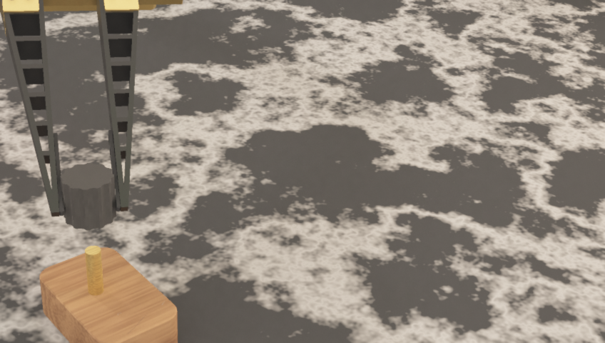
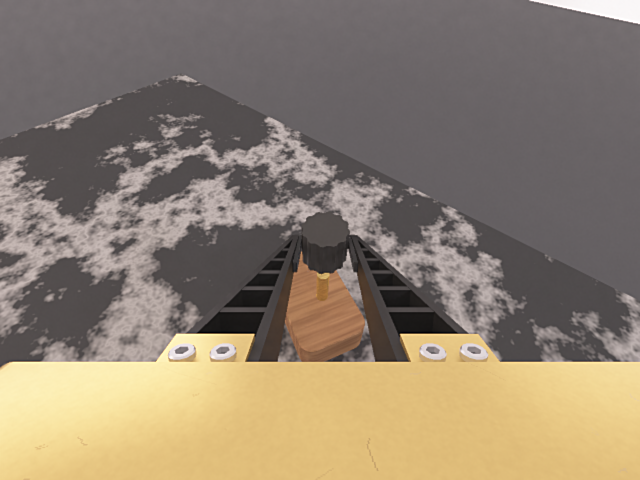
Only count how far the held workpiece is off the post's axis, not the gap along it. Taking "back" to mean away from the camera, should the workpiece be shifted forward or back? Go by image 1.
forward
